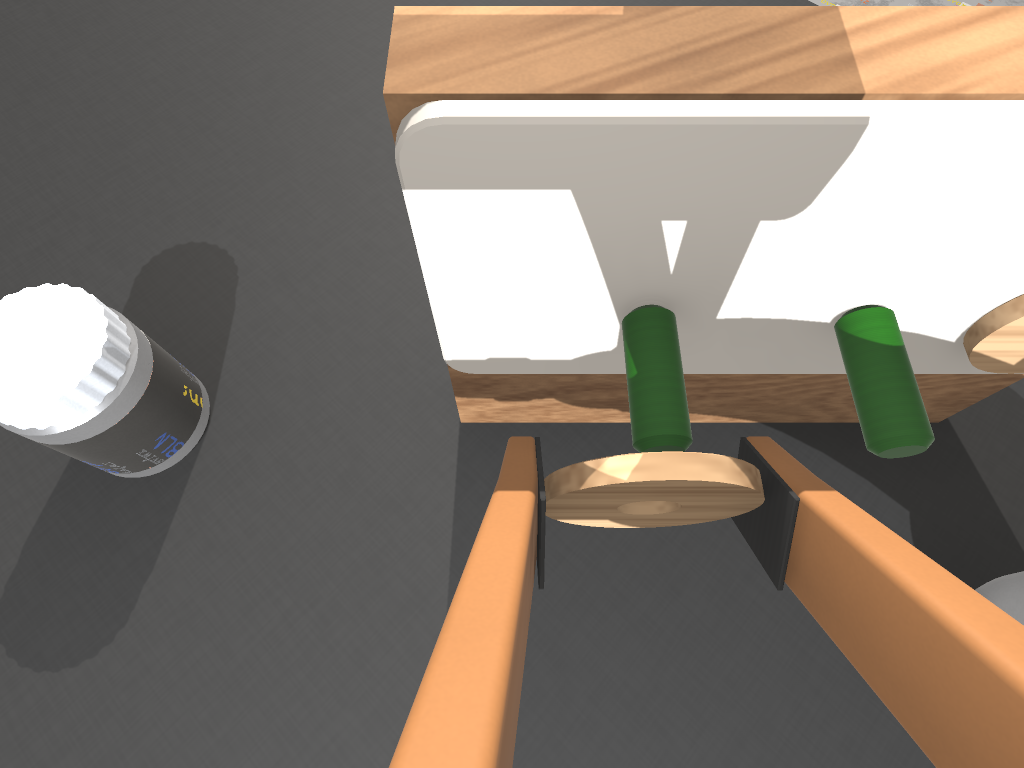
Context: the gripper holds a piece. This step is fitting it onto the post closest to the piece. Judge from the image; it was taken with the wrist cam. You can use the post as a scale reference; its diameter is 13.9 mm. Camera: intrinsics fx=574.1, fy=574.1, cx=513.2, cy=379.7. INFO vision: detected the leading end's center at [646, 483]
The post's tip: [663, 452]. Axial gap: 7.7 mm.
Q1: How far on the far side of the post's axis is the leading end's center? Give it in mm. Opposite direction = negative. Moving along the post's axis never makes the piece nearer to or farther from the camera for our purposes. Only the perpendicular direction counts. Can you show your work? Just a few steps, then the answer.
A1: Leading end at [646, 483], post at [663, 452]
Gap along the axis ≈ 7.7 mm
Pushed straight on, it lands at [643, 451]
Its miss has a component of 2.1 px towards the camera
Scale that way ≈ 1.26 px/mm
Offset = 2.1 / 1.26 = 1.7 mm
=> -1.7
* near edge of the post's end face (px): [663, 445]
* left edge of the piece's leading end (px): [542, 489]
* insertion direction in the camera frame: [0.00, -0.91, 0.42]
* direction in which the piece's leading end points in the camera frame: [0.00, -0.91, 0.42]
